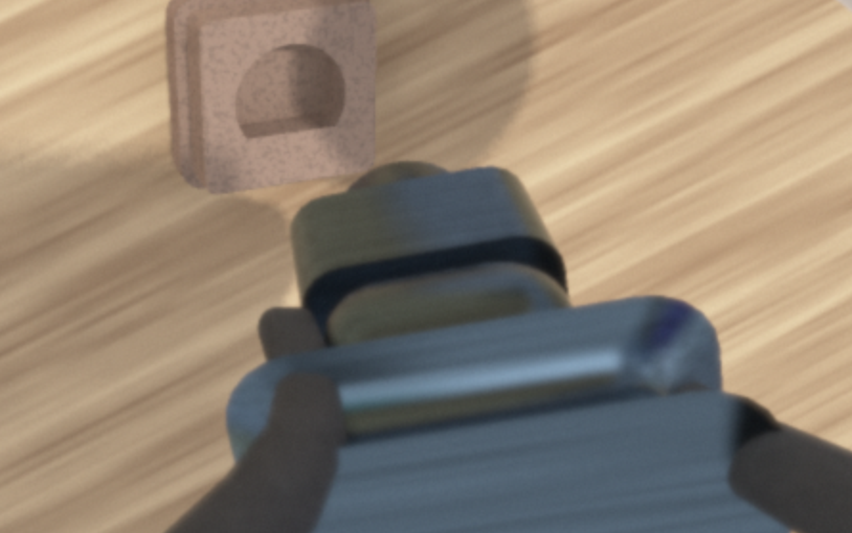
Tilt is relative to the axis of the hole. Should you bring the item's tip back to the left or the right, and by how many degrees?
The left, 16°

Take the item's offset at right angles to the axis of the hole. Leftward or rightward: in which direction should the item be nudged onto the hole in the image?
Rightward

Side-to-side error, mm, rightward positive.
-5 mm

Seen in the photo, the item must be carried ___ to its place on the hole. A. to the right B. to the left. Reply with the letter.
A

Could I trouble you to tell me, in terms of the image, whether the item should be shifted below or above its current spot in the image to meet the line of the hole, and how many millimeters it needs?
Below, 3 mm

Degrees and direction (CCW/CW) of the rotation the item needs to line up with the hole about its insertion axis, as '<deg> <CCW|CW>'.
10 CW

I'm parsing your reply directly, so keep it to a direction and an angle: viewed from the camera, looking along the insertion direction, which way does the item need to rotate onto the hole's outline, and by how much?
clockwise 10°

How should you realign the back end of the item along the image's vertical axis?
Tilt it up

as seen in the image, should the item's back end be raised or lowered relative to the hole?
it should be raised.

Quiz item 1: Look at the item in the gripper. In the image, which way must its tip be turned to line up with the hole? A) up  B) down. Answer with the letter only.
B
